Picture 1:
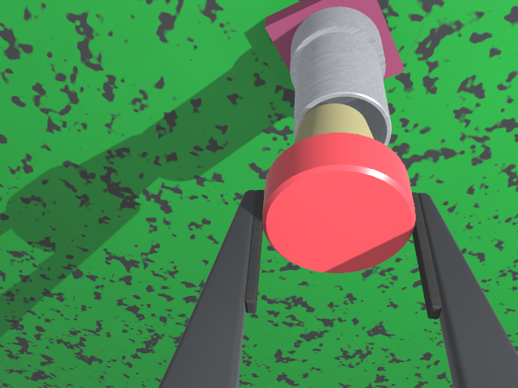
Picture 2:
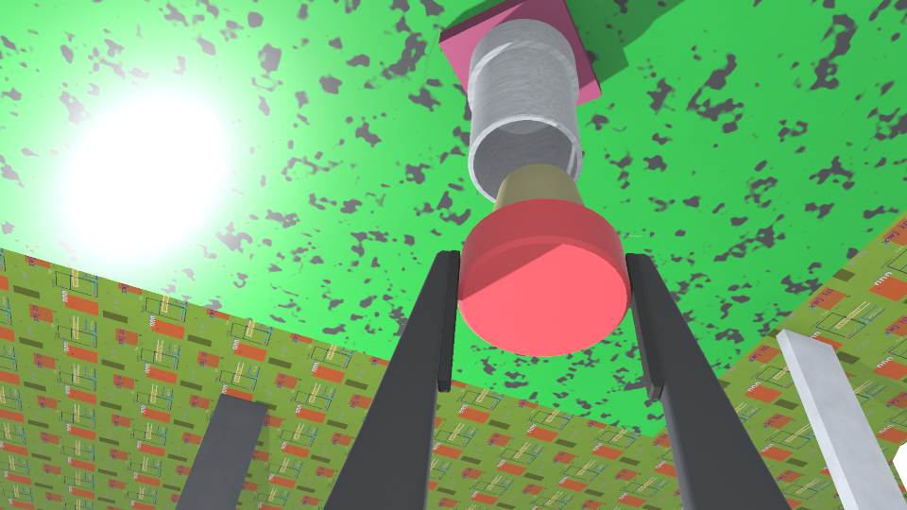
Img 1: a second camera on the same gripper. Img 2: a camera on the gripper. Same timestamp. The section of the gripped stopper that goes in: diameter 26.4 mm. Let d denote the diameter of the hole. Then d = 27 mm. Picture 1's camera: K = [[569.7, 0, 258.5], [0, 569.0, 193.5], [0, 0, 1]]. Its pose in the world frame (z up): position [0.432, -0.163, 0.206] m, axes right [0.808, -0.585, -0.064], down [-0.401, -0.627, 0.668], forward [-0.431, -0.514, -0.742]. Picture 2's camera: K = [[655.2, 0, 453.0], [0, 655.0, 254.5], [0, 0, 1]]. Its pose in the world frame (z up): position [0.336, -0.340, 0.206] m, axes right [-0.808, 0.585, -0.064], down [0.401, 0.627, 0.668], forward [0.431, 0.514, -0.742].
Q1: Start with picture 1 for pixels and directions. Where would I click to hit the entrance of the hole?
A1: (342, 134)
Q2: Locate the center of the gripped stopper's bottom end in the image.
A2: (332, 133)
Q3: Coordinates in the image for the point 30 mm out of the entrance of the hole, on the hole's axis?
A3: (347, 200)
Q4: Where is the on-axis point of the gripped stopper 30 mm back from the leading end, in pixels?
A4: (336, 202)
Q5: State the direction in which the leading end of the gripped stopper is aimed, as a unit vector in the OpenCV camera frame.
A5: [0.06, -0.67, 0.74]
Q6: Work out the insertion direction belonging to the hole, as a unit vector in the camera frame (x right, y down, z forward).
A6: [0.06, -0.67, 0.74]
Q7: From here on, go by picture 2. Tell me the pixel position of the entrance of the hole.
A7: (525, 165)
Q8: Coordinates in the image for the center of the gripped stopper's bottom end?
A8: (537, 196)
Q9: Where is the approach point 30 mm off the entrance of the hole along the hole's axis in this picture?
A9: (527, 240)
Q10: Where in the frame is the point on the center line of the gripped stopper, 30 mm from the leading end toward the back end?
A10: (541, 276)
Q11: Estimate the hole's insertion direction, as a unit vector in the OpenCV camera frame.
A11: [0.06, -0.67, 0.74]
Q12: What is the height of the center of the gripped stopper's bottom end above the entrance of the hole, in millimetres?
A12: 7 mm
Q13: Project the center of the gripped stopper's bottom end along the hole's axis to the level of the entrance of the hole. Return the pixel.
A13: (536, 181)
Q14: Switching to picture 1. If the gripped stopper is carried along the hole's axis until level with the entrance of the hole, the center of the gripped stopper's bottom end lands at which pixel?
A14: (332, 120)
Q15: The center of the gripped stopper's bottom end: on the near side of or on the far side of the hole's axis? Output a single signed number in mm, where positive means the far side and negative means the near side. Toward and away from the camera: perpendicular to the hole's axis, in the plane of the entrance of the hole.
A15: -5
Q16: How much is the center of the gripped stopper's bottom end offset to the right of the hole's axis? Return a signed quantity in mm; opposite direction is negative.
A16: -3
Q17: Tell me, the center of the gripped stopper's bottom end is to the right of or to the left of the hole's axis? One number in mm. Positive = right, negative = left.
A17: -3
